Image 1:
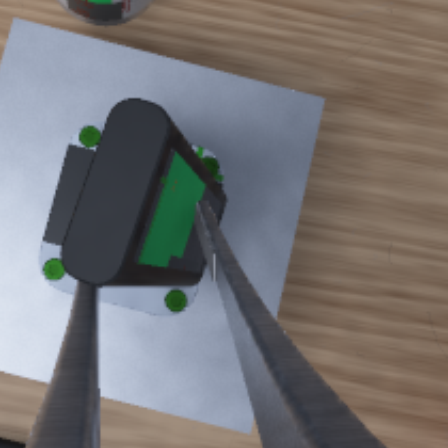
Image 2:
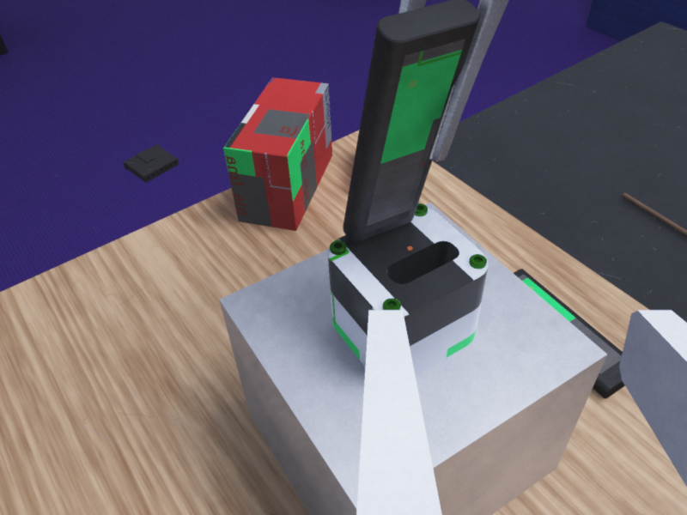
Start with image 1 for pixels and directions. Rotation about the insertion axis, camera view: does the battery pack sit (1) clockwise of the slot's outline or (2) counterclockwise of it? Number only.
1

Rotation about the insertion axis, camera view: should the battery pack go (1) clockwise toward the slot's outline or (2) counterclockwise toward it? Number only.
2

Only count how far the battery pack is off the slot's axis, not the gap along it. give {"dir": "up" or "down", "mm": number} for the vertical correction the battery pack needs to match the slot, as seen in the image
{"dir": "up", "mm": 3.0}

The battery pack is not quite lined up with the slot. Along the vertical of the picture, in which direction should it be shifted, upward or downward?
Upward

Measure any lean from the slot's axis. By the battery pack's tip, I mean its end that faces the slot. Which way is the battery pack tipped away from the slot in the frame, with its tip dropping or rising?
dropping

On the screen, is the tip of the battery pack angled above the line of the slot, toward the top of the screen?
No

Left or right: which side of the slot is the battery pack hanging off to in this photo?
right

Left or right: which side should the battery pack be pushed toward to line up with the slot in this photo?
left

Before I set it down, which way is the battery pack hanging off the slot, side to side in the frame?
Right

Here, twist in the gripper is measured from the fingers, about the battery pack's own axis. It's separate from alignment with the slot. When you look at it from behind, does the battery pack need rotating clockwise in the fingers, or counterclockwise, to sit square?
counterclockwise

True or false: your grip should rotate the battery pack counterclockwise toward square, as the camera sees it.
True

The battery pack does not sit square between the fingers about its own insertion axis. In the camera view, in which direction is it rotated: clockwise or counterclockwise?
Clockwise

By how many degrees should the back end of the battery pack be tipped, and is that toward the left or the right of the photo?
15°, toward the right.

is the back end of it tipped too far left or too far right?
left
